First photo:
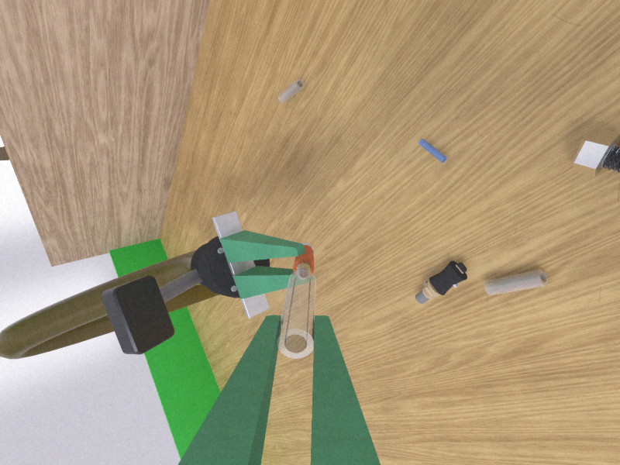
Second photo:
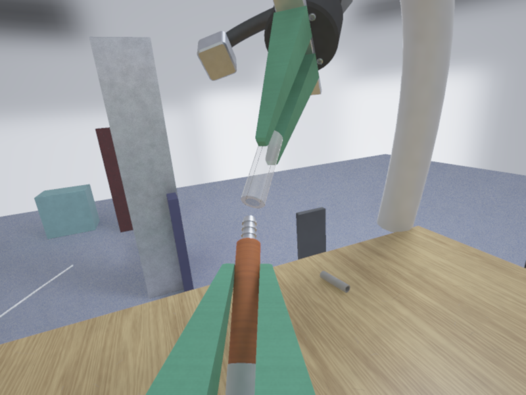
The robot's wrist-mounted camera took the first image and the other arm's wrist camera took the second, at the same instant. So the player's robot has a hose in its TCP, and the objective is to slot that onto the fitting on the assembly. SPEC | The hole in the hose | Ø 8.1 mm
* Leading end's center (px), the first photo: [302, 281]
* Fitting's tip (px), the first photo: [303, 274]
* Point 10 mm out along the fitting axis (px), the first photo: [302, 278]
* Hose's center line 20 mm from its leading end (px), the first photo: [299, 304]
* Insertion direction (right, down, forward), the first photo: [0.00, -0.10, 0.99]
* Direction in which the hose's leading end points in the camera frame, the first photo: [0.03, -0.35, 0.93]
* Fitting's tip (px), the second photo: [249, 218]
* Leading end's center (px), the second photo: [252, 202]
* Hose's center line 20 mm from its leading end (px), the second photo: [261, 171]
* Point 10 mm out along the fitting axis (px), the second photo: [250, 202]
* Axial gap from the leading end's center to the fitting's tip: 9.6 mm
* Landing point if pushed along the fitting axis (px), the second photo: [252, 218]
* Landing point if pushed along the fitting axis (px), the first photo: [302, 276]

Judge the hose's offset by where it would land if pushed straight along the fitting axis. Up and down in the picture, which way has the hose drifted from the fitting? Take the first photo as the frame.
Down

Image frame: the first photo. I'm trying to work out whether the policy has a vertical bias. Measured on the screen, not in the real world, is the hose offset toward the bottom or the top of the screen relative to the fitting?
Bottom

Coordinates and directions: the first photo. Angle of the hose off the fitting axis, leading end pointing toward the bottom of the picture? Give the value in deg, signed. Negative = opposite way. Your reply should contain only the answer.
-15

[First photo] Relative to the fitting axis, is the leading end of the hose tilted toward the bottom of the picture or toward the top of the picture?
Up
